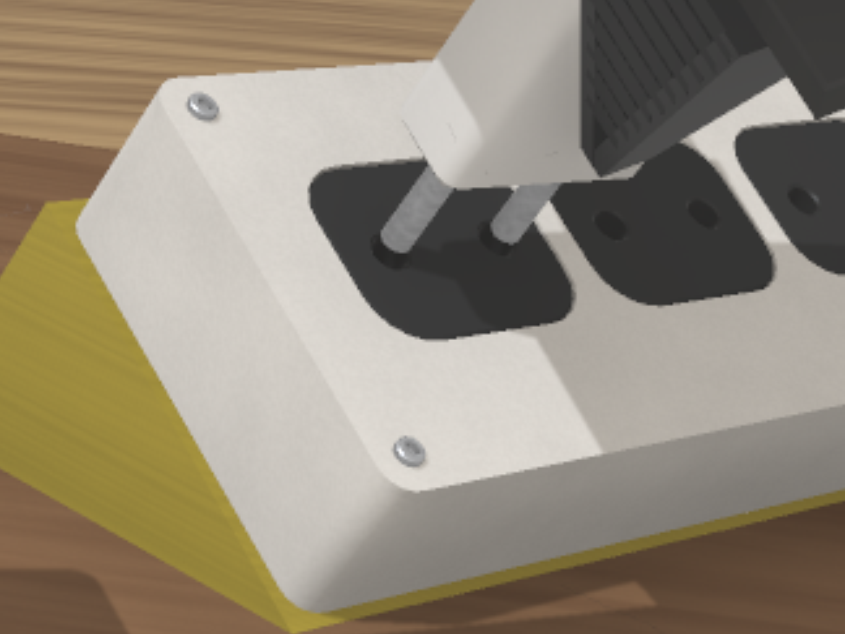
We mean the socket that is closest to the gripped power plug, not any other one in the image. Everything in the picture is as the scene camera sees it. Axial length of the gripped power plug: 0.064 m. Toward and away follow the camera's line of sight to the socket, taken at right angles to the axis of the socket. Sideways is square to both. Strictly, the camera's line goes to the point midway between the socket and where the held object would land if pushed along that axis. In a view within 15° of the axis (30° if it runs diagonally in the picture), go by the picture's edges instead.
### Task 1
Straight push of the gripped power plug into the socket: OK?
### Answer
Not yet. Roll the gripped power plug 2° counterclockwise, as seen from its back end. Then slide it straight in.

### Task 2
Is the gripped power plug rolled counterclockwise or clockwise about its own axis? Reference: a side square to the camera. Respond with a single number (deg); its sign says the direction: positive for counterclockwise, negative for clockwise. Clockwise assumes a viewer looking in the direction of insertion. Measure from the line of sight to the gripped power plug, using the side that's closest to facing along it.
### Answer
-35

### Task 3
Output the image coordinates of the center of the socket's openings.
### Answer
(445, 244)

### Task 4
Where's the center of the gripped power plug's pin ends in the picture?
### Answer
(449, 237)

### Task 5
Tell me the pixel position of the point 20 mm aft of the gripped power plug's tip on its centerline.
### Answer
(522, 138)

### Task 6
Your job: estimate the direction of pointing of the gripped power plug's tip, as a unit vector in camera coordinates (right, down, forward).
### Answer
[-0.53, 0.59, 0.61]

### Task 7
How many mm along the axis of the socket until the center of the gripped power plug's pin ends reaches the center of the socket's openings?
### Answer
1.5 mm

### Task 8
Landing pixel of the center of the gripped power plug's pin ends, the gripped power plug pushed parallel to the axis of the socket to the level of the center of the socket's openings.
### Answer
(444, 244)

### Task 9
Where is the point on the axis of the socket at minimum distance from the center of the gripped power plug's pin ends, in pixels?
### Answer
(450, 237)

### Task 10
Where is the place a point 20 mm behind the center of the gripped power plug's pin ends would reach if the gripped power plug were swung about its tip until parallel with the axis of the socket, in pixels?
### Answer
(523, 139)
